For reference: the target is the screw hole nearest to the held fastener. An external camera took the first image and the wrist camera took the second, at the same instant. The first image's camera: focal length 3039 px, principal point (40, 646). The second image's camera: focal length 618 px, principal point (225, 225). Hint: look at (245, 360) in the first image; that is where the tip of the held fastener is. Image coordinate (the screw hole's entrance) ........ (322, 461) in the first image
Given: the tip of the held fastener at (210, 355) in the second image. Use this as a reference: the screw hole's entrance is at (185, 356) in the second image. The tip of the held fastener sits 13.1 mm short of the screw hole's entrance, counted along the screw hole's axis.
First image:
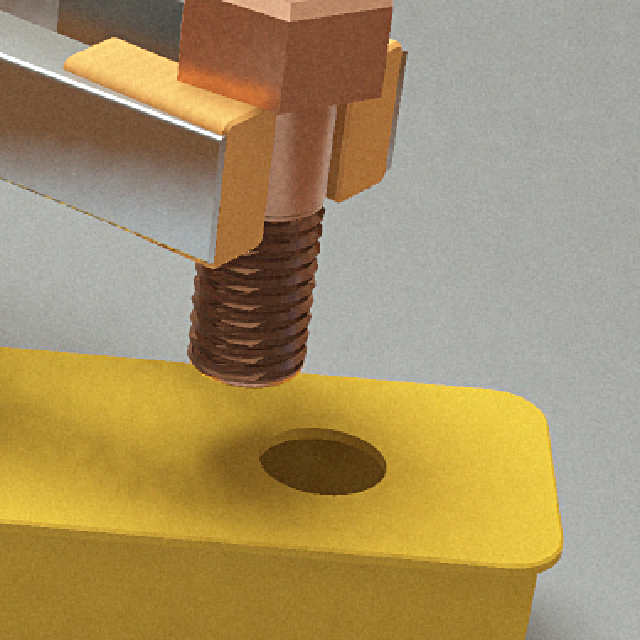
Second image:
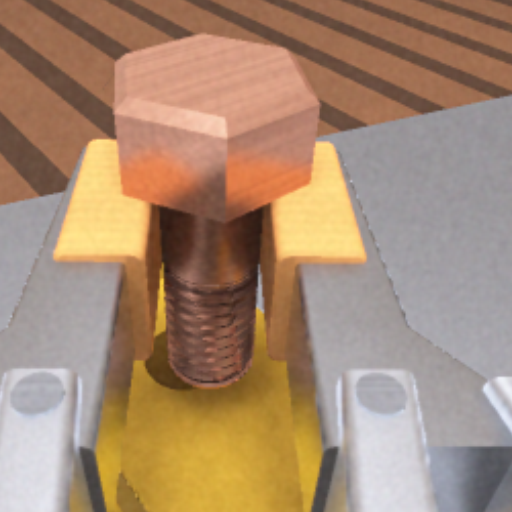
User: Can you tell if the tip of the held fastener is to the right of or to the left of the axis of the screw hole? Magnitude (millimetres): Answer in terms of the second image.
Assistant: Right, 5 mm

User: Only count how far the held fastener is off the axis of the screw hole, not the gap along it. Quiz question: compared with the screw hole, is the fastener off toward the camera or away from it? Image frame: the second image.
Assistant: Toward it

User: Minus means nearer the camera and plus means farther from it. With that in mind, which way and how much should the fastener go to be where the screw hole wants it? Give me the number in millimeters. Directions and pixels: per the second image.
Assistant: +11 mm
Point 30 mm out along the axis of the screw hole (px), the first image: (349, 261)
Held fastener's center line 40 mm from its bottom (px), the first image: (277, 79)
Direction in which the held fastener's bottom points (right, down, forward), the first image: [-0.06, 0.82, 0.57]
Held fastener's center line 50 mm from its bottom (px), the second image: (212, 108)
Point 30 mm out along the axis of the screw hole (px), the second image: (181, 247)
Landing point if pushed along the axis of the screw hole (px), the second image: (210, 399)
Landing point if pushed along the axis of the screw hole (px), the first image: (235, 445)
